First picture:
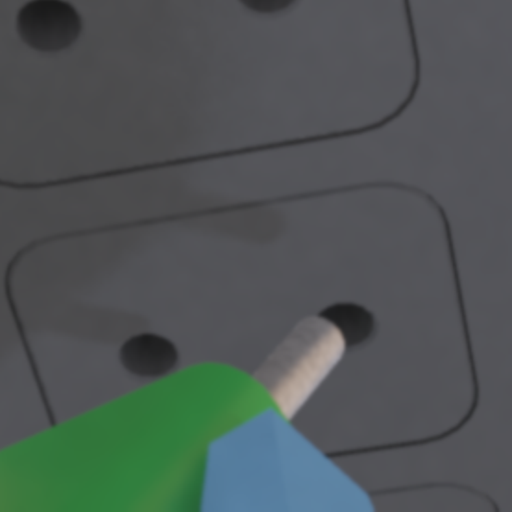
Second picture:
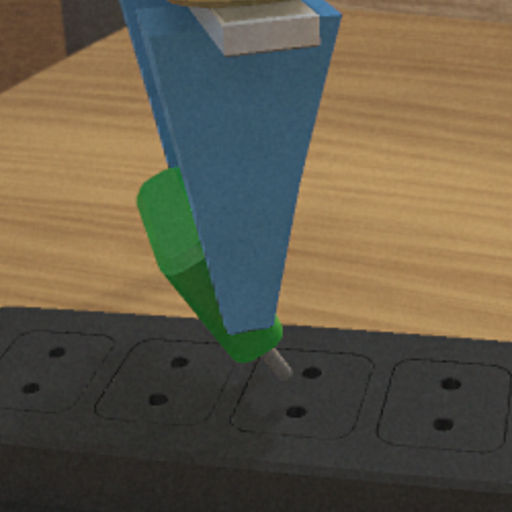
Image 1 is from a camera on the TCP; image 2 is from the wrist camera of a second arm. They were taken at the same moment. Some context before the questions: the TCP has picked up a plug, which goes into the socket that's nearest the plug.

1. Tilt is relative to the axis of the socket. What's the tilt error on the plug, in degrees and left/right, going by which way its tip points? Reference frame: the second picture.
22° right
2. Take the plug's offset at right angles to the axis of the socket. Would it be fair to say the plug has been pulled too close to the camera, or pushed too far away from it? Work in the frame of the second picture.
pushed
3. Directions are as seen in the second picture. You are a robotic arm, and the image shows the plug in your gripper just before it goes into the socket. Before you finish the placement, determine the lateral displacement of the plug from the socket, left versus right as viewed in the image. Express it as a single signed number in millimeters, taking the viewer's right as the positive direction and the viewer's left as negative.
-7 mm
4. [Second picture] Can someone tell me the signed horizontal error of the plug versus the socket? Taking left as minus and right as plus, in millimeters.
-7 mm
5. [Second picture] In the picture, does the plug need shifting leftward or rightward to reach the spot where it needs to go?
It needs shifting rightward.
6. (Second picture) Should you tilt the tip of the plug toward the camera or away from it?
toward
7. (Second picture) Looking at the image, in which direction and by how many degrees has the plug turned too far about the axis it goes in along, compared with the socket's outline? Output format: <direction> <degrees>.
counterclockwise 28
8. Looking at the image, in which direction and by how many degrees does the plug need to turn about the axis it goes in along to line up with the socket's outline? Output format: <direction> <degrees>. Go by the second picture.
clockwise 28
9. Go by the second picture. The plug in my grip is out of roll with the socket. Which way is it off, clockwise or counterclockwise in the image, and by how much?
Counterclockwise, by 28°.
